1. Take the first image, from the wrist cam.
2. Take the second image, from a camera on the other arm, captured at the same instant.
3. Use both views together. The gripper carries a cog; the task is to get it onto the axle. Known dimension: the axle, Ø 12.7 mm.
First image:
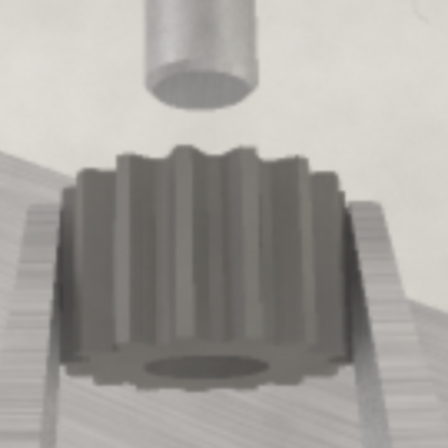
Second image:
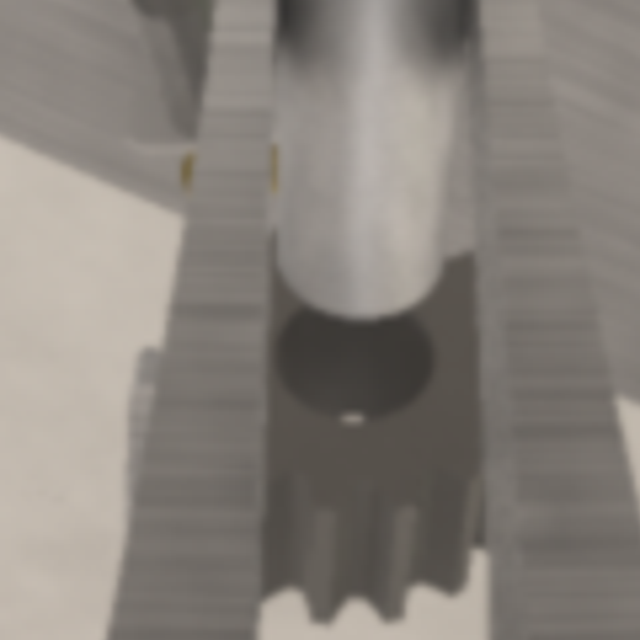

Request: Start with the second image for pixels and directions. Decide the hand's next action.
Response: It's lined up and straight, so slide it straight on.
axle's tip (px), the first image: x=201, y=91
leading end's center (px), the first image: x=203, y=196
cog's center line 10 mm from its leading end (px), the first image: x=204, y=286
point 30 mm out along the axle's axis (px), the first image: x=206, y=359
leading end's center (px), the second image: x=355, y=355
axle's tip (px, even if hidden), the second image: x=359, y=259
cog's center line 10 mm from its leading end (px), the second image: x=351, y=424
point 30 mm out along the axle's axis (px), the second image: x=348, y=473
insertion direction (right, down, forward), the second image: [0.01, -0.76, -0.65]
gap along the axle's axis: 12 mm
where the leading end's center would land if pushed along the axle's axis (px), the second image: x=359, y=259
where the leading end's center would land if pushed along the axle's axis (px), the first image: x=201, y=91
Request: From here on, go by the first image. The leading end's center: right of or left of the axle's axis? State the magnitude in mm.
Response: 0 mm
